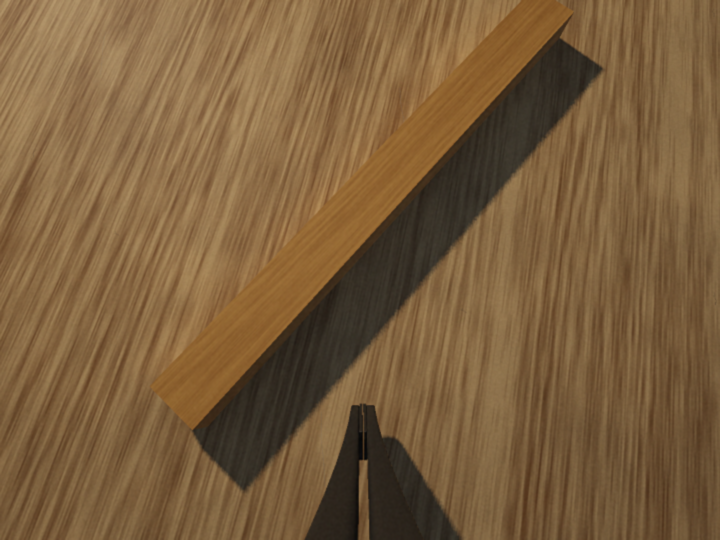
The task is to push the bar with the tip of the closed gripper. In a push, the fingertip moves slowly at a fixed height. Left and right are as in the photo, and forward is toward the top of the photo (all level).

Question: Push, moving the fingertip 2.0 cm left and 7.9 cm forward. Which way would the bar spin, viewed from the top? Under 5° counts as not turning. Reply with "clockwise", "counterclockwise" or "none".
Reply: clockwise

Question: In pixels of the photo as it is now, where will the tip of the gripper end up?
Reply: [317, 224]

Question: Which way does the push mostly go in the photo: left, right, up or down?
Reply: up

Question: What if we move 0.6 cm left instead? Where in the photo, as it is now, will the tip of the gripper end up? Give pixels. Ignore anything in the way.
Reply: [347, 415]

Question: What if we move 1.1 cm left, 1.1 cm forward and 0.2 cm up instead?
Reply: [334, 387]

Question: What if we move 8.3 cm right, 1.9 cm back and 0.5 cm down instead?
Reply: [579, 467]

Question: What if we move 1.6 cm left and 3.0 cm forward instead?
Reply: [323, 337]
